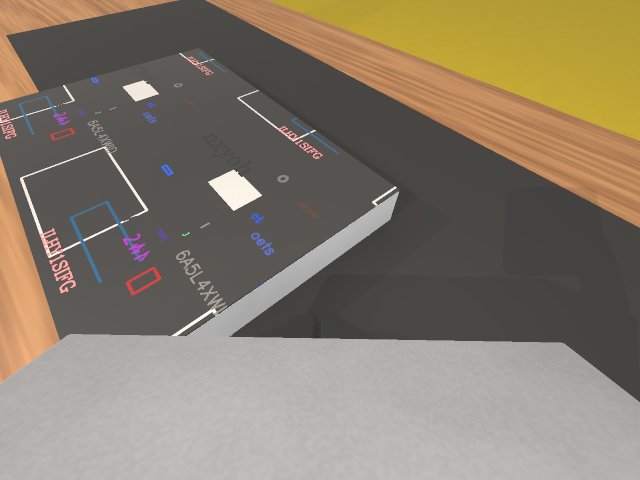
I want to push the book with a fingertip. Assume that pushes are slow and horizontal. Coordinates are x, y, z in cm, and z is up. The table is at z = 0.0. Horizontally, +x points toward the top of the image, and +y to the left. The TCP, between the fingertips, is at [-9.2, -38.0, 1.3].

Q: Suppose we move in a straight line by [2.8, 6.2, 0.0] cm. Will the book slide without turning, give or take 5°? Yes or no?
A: No

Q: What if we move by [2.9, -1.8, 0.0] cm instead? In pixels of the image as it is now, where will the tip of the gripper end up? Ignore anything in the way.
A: [356, 261]

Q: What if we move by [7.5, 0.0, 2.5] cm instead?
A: [318, 150]

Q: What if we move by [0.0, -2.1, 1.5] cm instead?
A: [377, 311]

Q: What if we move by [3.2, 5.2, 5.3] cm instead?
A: [147, 159]
